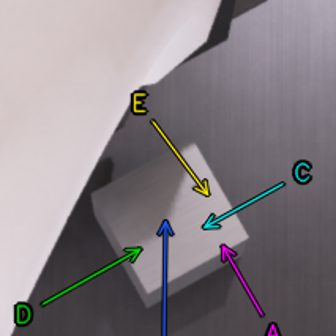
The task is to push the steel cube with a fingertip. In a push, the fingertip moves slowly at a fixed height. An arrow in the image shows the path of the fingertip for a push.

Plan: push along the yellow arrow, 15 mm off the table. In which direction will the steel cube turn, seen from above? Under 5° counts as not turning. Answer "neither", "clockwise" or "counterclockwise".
clockwise
